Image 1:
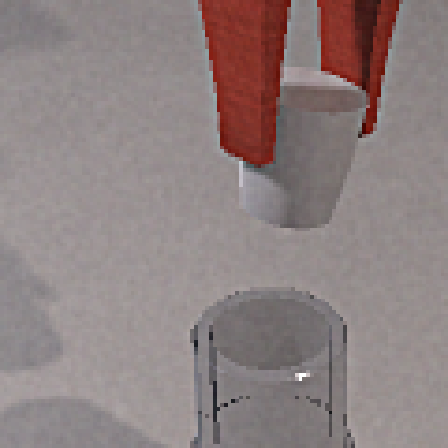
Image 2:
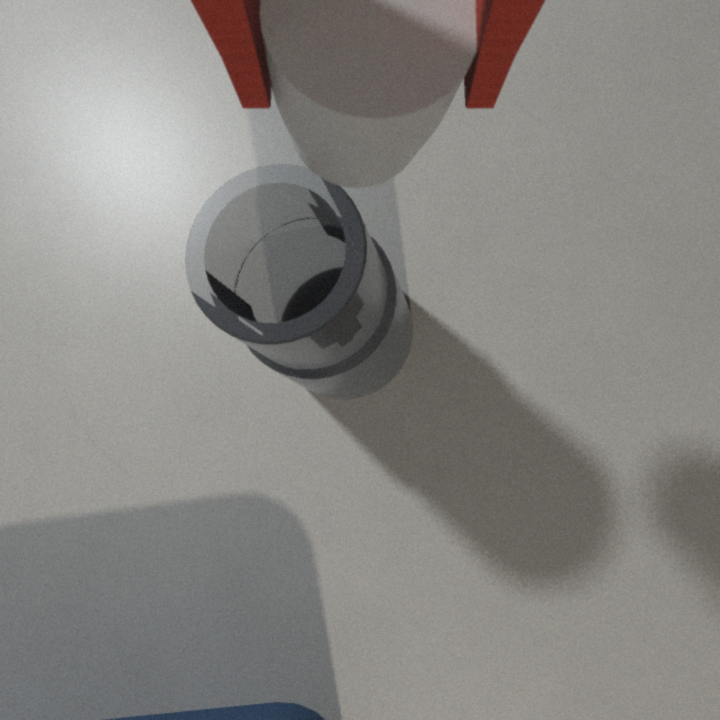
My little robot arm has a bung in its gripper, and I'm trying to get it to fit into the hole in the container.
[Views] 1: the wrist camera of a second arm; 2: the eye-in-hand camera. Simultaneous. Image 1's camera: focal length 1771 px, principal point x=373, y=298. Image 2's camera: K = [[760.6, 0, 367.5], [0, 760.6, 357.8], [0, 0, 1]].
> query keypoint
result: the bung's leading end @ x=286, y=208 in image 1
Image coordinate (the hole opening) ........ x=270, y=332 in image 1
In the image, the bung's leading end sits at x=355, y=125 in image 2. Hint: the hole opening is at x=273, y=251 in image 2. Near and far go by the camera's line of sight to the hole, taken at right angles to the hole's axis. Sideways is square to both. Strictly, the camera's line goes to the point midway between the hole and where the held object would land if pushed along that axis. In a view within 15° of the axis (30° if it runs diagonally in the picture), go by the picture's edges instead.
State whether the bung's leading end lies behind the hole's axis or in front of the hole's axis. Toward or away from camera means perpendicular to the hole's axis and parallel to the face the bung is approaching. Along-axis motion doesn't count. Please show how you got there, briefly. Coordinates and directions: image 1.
Image 1: leading end at x=286, y=208, hole at x=270, y=332
Image 2: leading end at x=355, y=125, hole at x=273, y=251
Let g be the gap along the axis, d the offset away from image 1's camera, and s the offset to the right in image 1
s ≈ 3.5 mm
In image 1 it looks 24.4 mm out along the axis: 0.8 g + 0.6 d = 24.4
In image 2 it looks 20.3 mm across the axis (right is positive): 0.99 d + 0.14 s = 20.3
Solving: g = 15.5 mm, d = 20.0 mm
Answer: behind
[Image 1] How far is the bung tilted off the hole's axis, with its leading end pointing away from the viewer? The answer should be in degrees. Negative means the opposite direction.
-9
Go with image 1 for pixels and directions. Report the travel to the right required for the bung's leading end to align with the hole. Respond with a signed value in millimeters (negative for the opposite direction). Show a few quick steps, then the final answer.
Leading end at x=286, y=208, hole at x=270, y=332
Gap along the axis ≈ 15.6 mm
Pushed straight in, it lands at x=287, y=273
Its miss has a component of 17.8 px to the right
Scale that way ≈ 5.04 px/mm
Offset = 17.8 / 5.04 = 3.5 mm
Answer: -3.5
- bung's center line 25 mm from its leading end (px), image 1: x=306, y=90
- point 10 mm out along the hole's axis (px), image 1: x=269, y=290
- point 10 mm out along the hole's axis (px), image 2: x=255, y=231
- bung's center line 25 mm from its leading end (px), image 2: x=371, y=17
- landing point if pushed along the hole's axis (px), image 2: x=370, y=170
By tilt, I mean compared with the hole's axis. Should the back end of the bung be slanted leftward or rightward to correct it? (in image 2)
It should be slanted leftward.
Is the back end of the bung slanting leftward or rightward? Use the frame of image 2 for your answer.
It slants rightward.
